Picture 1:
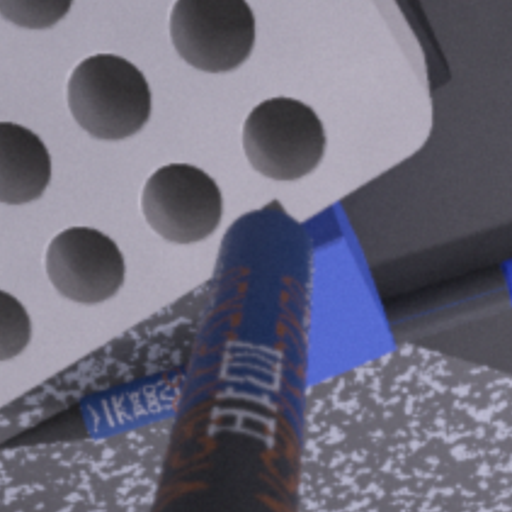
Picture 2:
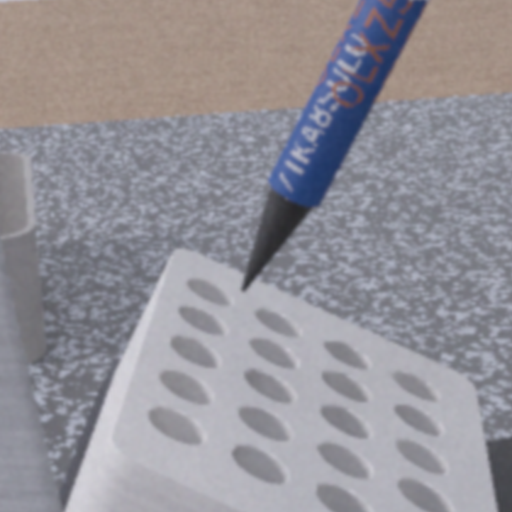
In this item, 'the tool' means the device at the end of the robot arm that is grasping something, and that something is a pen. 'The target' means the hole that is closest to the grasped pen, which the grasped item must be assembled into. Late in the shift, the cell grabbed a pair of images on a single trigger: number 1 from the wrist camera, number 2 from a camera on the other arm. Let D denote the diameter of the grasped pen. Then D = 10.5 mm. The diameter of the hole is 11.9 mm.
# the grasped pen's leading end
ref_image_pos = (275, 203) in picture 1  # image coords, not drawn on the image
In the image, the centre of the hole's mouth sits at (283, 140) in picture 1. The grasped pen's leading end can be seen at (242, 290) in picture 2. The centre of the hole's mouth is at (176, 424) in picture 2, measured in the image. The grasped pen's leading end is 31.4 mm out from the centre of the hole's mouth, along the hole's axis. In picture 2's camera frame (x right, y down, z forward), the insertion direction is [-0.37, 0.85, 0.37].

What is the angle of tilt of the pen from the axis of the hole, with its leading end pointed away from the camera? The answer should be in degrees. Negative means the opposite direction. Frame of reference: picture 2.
1.5
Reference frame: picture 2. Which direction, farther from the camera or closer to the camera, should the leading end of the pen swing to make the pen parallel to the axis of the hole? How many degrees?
Closer, 1.5°
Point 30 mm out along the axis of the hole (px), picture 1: (269, 200)
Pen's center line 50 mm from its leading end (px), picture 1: (252, 347)
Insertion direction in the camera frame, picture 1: [0.00, -0.50, 0.87]
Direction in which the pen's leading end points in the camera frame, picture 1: [-0.02, -0.48, 0.88]
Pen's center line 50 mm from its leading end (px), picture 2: (366, 53)
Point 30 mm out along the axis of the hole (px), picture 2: (241, 296)
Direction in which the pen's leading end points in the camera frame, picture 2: [-0.37, 0.84, 0.39]
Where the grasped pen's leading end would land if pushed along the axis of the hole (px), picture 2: (174, 425)
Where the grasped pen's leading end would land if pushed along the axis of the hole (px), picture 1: (288, 139)
